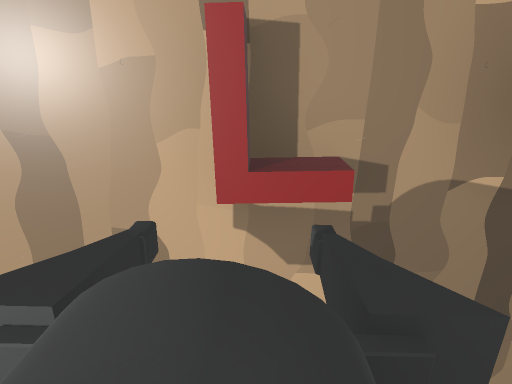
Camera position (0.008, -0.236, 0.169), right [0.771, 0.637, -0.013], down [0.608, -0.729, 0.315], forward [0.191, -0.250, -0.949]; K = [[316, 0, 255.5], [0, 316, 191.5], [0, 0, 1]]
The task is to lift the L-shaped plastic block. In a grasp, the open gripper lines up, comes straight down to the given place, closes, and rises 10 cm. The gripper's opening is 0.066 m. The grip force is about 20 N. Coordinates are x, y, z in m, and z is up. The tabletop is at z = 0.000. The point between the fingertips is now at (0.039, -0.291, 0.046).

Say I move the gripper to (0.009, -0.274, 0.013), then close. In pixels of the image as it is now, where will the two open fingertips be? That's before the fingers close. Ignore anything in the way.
(149, 148) and (280, 151)

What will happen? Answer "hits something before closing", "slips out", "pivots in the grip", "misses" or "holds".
hits something before closing
